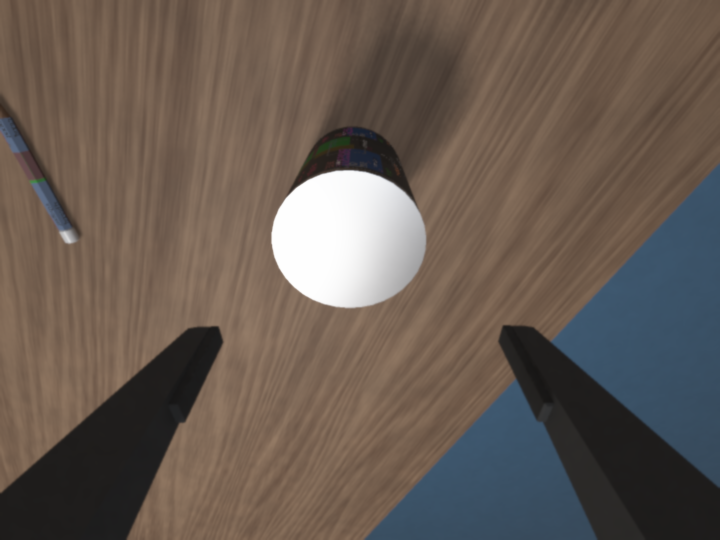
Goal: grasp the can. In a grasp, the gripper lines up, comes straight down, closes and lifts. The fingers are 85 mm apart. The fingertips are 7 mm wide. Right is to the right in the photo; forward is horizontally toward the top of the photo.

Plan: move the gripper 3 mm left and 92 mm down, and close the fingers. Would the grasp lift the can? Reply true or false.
true

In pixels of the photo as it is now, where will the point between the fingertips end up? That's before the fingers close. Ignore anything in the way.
(354, 214)

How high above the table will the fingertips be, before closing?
86 mm

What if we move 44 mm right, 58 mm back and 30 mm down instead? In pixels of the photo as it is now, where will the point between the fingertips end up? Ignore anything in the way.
(453, 380)

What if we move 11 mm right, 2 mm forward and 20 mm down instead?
(390, 289)

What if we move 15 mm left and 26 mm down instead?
(318, 284)

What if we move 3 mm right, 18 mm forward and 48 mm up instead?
(383, 455)
